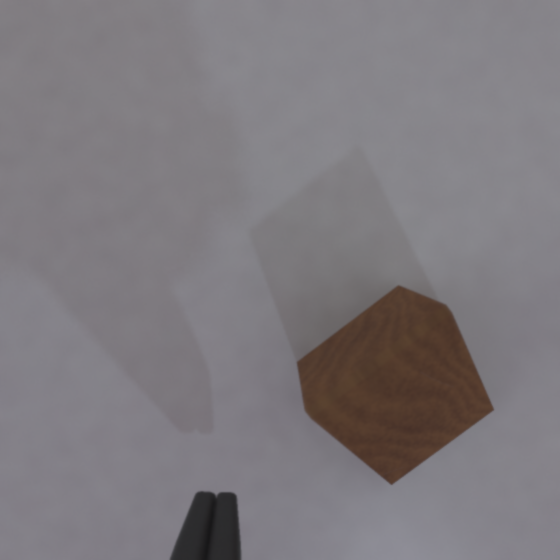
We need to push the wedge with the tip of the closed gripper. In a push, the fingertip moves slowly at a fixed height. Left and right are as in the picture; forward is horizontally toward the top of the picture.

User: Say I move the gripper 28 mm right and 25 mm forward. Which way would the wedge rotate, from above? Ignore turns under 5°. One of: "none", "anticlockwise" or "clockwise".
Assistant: clockwise

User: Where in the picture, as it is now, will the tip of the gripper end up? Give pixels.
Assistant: [338, 406]
